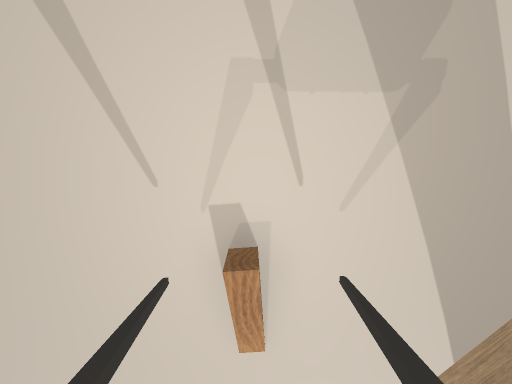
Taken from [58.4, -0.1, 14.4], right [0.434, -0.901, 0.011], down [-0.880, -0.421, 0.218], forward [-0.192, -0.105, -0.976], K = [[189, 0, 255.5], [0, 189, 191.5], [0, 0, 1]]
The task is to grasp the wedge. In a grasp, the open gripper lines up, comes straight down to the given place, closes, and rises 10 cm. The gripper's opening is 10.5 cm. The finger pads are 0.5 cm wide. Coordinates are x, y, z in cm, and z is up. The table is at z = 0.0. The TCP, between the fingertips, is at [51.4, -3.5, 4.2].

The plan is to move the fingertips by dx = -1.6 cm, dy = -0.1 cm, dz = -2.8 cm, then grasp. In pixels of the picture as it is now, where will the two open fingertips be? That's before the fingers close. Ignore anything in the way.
[178, 272] and [313, 271]

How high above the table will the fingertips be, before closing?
1.4 cm

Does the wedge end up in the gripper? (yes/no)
yes

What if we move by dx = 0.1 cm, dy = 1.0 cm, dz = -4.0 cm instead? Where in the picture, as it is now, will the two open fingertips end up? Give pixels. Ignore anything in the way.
[178, 241] and [307, 240]

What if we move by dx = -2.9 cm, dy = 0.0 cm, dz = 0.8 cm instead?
[146, 327] and [320, 325]
